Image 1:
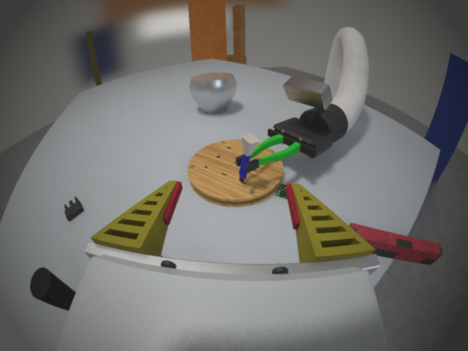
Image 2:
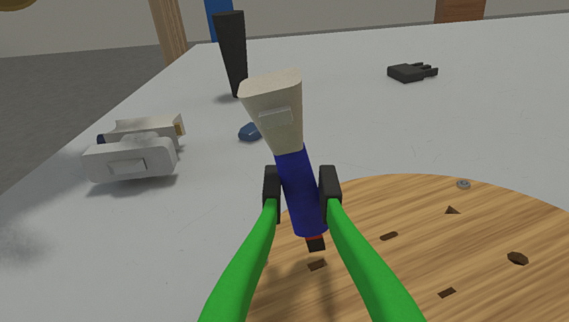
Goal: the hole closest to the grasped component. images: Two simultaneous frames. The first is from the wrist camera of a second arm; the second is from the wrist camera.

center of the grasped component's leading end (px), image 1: [241, 180]
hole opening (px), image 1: [243, 182]
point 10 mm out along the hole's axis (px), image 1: [243, 176]
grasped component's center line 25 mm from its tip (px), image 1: [244, 167]
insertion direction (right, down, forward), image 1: [0.02, 0.76, 0.65]
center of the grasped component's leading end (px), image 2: [317, 248]
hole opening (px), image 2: [317, 264]
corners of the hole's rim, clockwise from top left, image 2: [306, 264], [323, 257], [328, 264], [311, 271]
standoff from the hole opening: 0.5 cm
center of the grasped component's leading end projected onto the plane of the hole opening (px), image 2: [317, 257]
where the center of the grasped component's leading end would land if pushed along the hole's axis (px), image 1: [241, 183]
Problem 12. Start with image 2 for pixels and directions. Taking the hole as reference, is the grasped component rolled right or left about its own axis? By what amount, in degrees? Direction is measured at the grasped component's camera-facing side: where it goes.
22° left
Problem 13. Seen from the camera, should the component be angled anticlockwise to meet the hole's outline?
Yes
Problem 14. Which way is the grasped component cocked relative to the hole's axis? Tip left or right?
right
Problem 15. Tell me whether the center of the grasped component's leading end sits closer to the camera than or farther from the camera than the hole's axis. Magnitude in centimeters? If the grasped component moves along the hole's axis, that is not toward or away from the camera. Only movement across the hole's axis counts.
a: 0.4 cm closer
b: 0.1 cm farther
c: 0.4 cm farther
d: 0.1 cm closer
c
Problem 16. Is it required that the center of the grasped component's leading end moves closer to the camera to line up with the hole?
yes
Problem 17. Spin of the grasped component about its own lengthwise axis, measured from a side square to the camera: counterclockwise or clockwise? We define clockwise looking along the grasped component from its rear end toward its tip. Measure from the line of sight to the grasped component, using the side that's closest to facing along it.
clockwise
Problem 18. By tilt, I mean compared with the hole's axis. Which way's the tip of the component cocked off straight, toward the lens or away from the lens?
Away
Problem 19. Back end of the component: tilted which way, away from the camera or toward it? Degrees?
Toward the camera, 4°
